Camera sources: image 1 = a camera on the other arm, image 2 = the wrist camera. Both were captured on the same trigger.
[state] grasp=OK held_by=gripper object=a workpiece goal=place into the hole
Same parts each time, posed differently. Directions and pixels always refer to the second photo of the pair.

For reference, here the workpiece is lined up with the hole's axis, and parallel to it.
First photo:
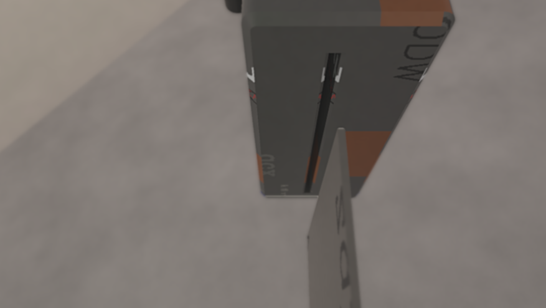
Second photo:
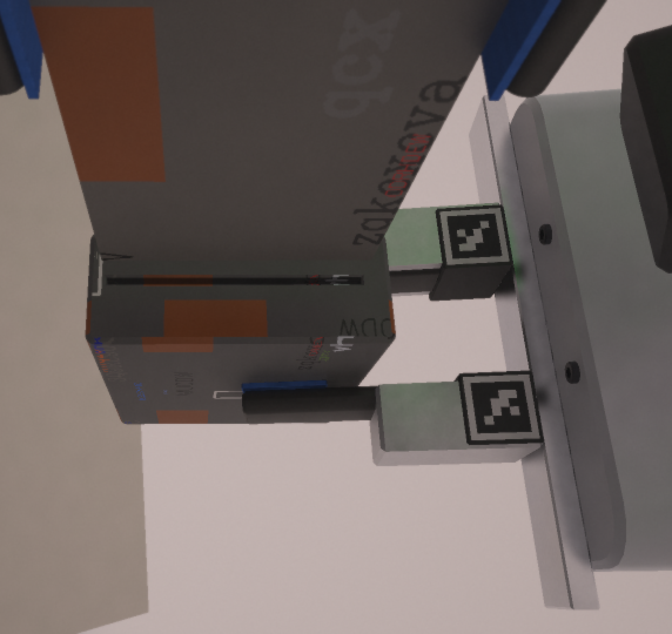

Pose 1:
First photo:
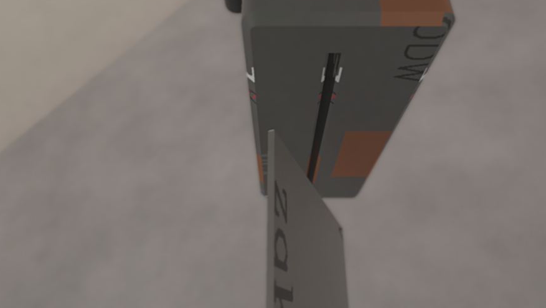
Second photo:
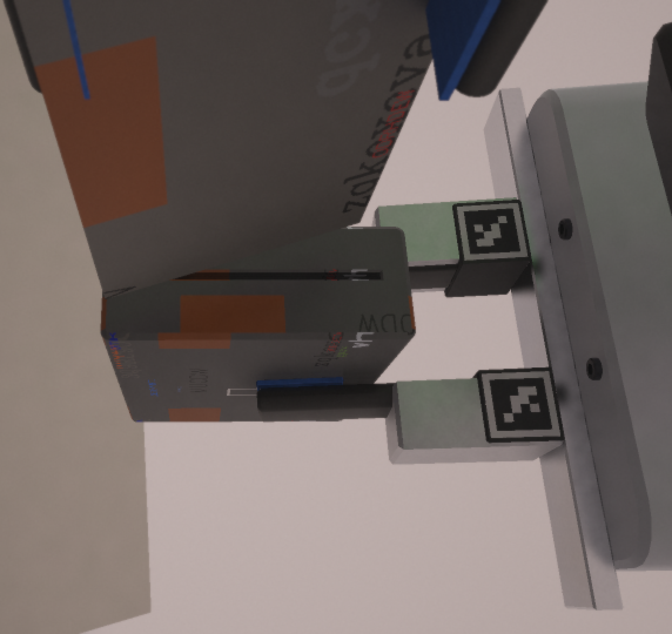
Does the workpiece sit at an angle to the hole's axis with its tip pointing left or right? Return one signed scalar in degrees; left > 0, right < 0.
0
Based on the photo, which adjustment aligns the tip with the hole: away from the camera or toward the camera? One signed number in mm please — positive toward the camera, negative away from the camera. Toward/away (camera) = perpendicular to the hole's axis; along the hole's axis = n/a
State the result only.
-0.6
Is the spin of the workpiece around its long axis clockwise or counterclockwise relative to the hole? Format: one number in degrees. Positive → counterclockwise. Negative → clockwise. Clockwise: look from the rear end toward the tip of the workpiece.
18
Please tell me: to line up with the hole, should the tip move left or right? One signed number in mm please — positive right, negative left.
3.9
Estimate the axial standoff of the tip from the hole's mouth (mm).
8.0 mm

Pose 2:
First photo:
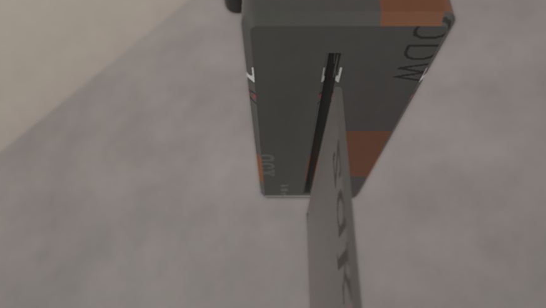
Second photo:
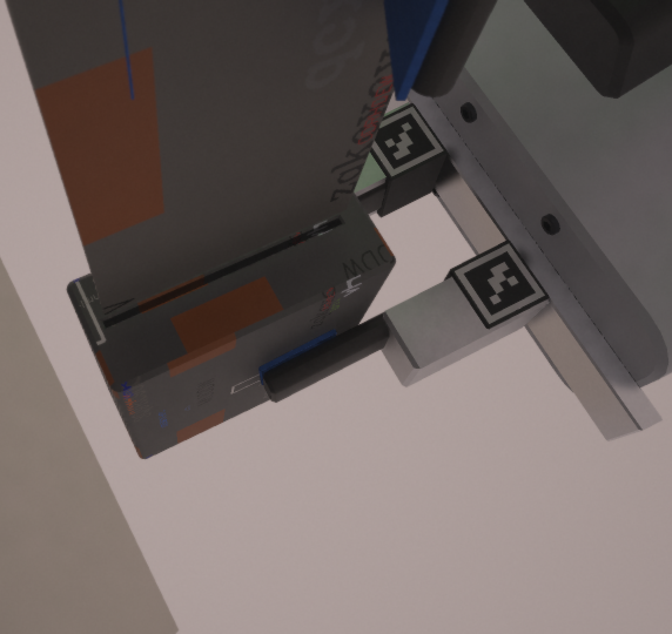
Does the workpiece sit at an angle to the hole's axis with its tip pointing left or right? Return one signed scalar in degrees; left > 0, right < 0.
0
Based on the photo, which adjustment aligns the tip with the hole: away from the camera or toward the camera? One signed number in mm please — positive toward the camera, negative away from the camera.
0.2
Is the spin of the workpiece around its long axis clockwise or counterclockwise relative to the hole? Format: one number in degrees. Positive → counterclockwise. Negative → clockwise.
0
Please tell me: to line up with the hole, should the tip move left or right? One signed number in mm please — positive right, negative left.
-0.3
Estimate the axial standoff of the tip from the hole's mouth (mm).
5.1 mm
